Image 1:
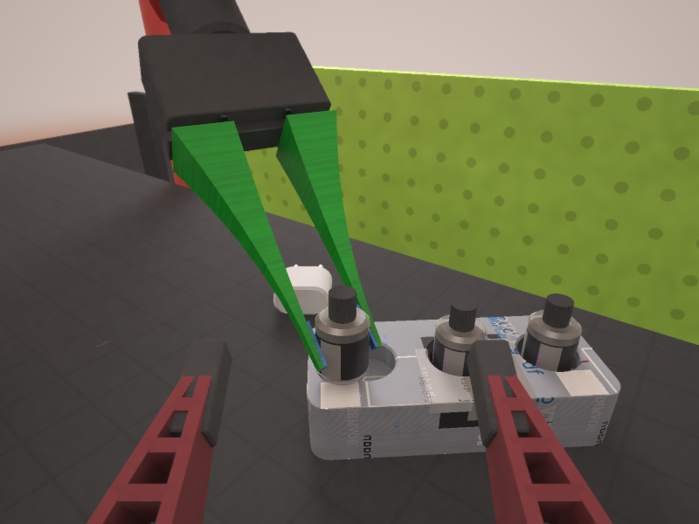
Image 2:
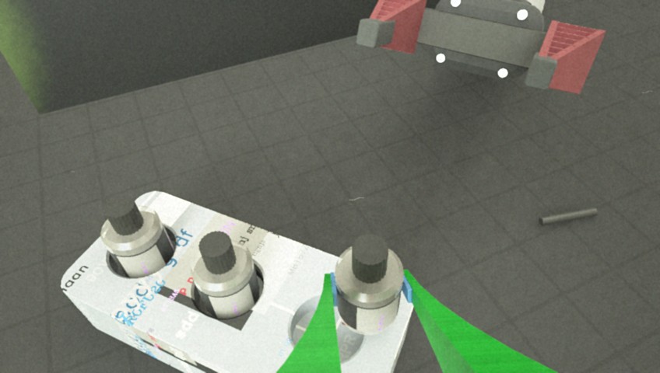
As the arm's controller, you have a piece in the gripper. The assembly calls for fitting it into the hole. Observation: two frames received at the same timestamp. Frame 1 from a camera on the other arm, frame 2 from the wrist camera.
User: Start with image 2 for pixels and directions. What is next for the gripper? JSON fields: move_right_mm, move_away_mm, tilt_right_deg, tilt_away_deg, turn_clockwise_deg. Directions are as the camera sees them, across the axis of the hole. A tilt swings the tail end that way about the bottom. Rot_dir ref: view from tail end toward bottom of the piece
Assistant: {"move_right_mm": -15.5, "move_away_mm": -7.2, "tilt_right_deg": 2, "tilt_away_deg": 1, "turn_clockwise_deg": 0}
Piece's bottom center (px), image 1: (342,370)
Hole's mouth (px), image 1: (365,358)
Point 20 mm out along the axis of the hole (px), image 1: (365,325)
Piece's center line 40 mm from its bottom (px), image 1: (342,296)
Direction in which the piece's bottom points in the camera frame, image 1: [-0.01, 0.90, 0.44]
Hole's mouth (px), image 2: (327,326)
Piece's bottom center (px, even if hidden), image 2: (367,307)
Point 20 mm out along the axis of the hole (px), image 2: (327,301)
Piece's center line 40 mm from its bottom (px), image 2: (369,252)
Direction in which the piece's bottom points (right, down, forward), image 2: [0.04, 0.66, 0.75]
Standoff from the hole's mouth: 3.6 mm
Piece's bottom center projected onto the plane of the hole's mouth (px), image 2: (367,312)
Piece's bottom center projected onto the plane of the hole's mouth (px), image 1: (342,376)
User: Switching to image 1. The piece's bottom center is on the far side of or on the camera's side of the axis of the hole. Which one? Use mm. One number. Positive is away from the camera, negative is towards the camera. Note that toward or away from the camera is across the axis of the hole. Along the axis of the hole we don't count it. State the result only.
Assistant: -12.8
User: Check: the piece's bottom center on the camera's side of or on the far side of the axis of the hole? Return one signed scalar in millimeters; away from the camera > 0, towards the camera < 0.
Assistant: -12.8
